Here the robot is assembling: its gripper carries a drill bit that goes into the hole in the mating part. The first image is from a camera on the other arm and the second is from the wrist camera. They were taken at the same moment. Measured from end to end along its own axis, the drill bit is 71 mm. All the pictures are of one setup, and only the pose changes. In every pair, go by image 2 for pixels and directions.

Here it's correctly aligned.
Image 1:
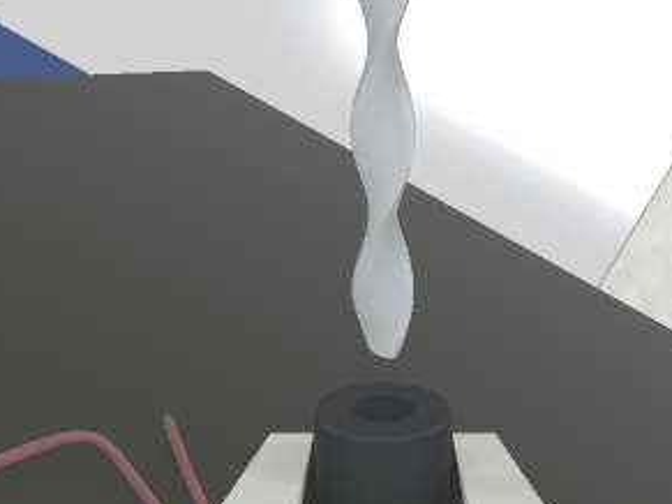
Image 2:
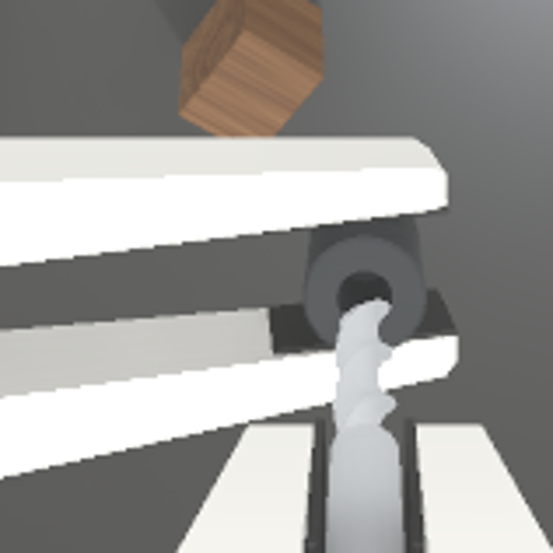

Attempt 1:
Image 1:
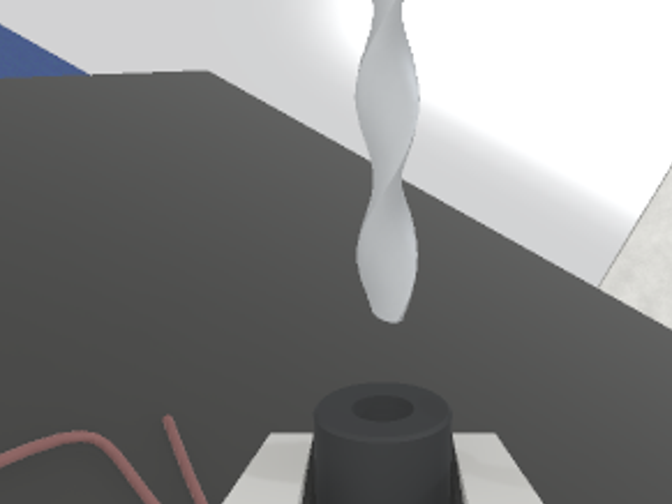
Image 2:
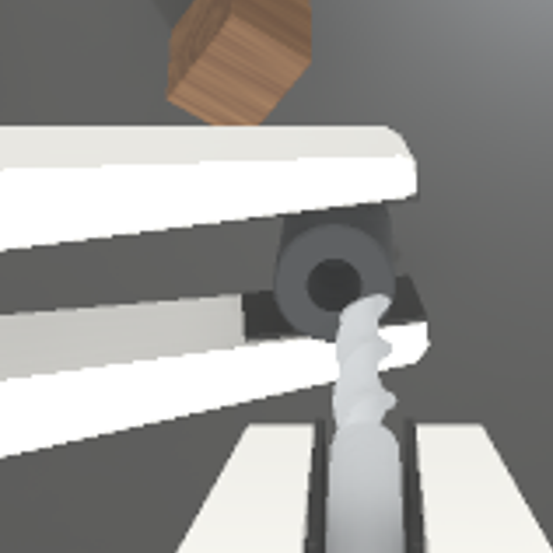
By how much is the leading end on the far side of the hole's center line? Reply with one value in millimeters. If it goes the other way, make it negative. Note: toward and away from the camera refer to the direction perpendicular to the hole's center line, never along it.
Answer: 0.0

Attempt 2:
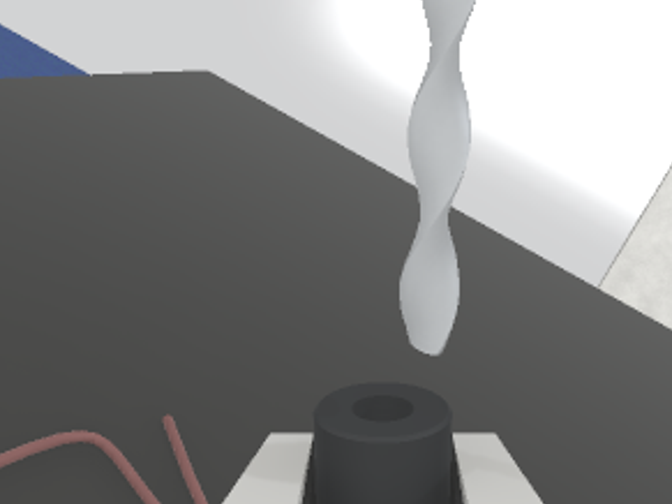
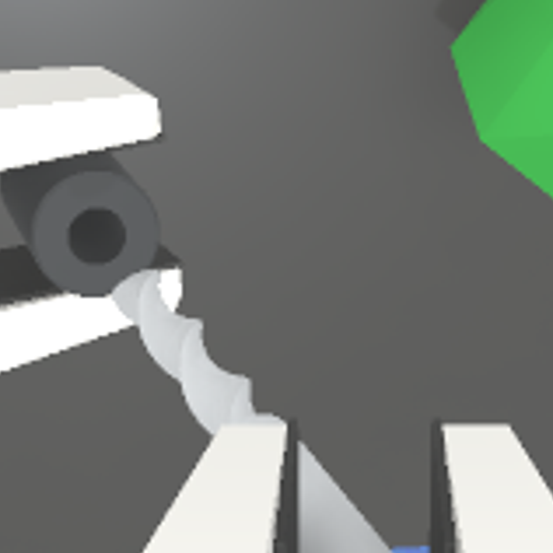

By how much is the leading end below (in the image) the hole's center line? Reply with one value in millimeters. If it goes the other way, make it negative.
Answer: 4.0

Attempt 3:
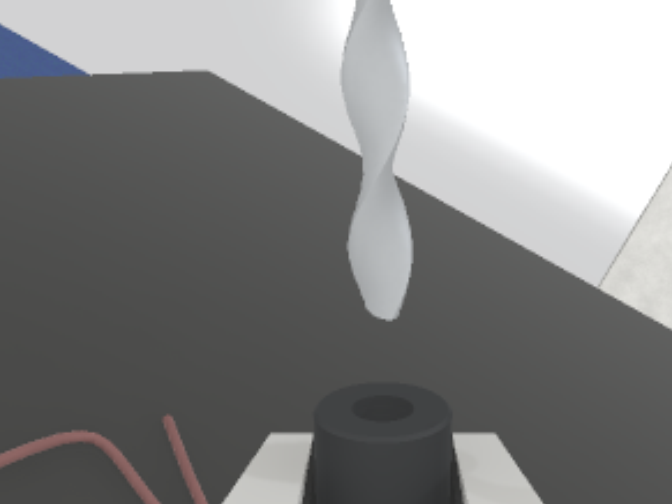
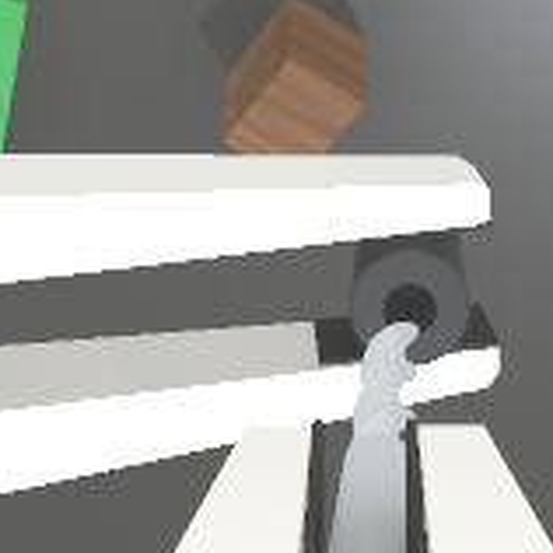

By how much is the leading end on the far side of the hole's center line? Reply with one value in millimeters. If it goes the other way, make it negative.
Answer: 0.0

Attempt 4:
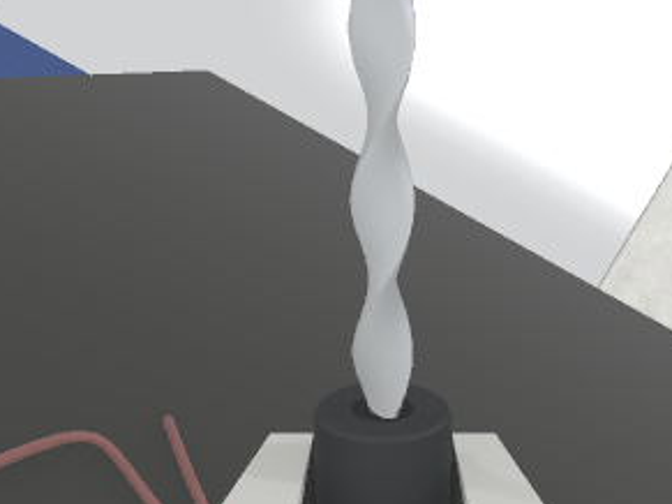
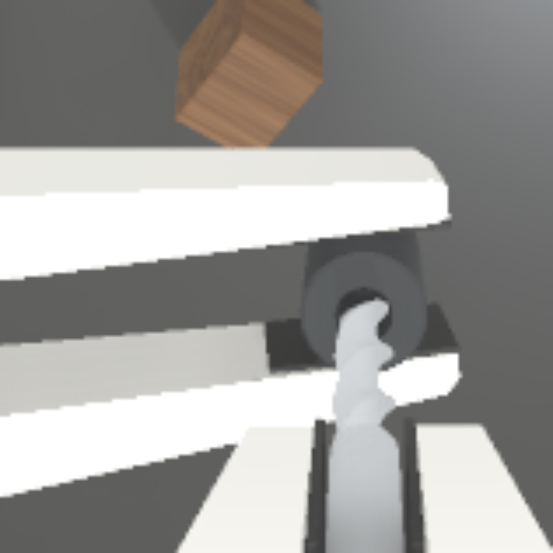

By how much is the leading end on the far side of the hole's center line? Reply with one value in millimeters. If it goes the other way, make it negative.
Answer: 0.0

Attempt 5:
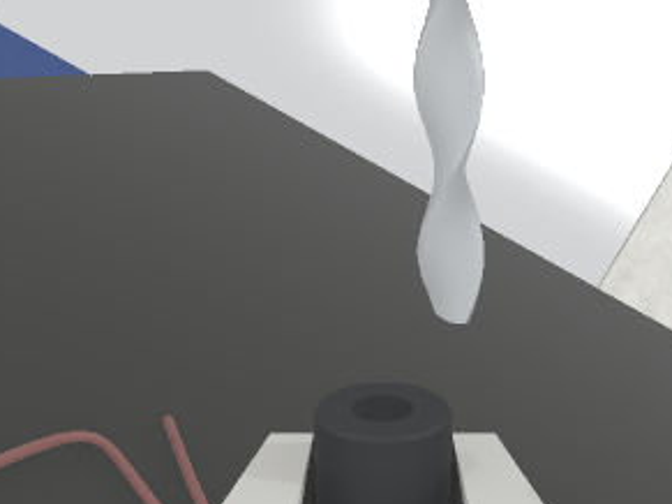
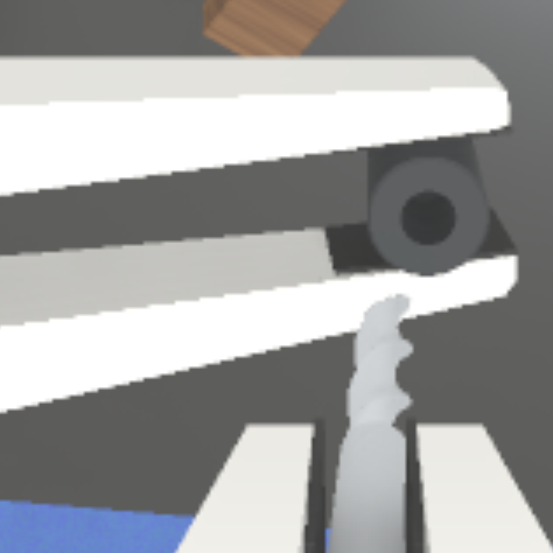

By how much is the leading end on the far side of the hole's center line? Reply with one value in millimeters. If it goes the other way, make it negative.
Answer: 6.1
